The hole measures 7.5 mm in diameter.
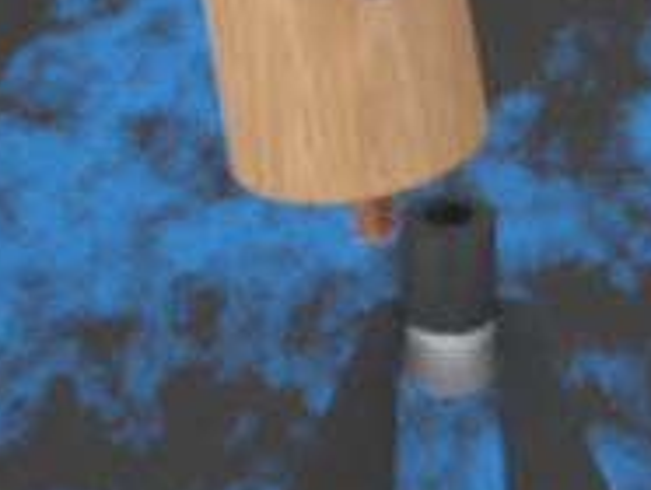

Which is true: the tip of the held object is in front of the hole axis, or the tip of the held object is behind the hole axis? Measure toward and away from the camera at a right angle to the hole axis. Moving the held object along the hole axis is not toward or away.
in front
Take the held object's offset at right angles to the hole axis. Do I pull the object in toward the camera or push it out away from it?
Push it out away from the camera, 5.2 mm.
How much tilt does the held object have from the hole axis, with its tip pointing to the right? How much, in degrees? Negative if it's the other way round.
7
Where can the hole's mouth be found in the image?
[449, 214]
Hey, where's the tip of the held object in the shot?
[376, 230]
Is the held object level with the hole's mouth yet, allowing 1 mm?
yes
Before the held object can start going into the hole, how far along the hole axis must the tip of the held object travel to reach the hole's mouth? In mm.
0.5 mm
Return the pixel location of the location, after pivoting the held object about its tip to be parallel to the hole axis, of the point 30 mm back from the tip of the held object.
[371, 3]
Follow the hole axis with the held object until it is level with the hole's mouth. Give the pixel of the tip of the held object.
[376, 234]
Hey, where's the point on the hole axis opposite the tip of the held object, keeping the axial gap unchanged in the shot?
[449, 210]
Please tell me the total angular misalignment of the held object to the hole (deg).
8 deg
